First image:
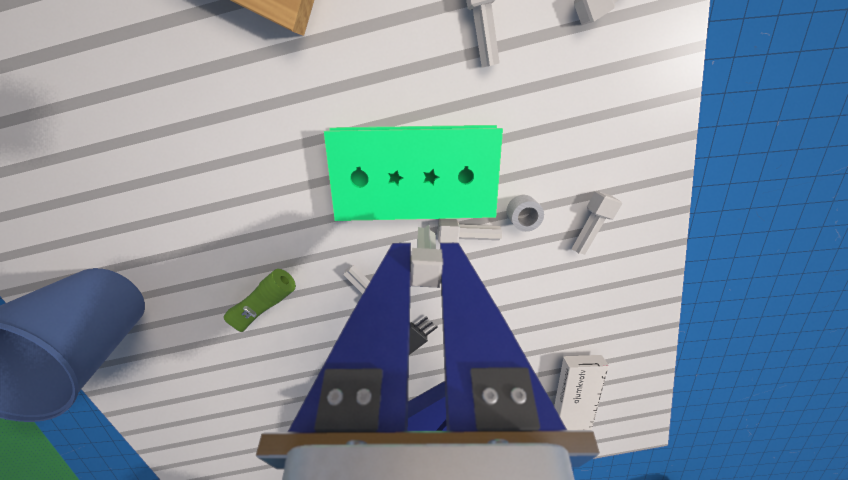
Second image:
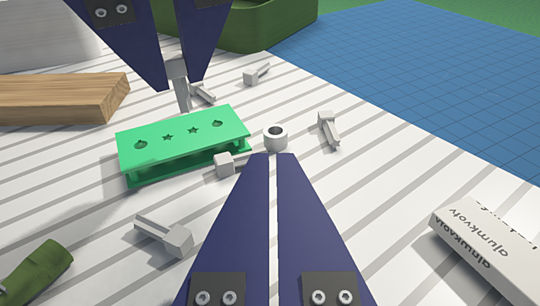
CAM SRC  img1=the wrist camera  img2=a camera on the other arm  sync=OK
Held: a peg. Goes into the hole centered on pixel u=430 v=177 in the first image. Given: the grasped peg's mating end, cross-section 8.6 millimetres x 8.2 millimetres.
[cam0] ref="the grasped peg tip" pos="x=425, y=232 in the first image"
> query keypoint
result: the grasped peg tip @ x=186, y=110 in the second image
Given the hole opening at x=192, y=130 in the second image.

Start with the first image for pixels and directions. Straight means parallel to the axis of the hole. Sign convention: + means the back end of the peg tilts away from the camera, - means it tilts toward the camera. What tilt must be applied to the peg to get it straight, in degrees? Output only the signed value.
-2

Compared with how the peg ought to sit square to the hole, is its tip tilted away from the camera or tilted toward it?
Toward it

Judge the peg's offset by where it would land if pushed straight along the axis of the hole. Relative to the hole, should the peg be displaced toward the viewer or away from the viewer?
Toward the viewer

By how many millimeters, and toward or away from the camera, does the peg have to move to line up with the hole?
18.1 mm toward the camera.

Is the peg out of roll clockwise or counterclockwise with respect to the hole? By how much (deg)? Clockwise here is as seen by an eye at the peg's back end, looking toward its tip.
clockwise, 5°

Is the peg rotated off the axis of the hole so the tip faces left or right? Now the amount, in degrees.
right, 2°

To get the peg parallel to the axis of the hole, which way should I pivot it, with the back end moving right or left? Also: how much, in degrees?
right, 2°

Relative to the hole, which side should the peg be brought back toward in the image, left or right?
Right

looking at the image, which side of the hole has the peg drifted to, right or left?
left
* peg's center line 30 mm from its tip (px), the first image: x=425, y=266
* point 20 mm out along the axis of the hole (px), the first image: x=432, y=188
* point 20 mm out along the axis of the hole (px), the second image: x=187, y=106
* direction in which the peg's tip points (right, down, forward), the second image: [0.05, 0.74, 0.67]
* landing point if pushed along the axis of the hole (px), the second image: x=194, y=146
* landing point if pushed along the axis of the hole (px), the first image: x=423, y=211

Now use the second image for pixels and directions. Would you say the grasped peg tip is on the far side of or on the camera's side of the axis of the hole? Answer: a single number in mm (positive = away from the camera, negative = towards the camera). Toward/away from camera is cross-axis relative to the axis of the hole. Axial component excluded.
-19.1
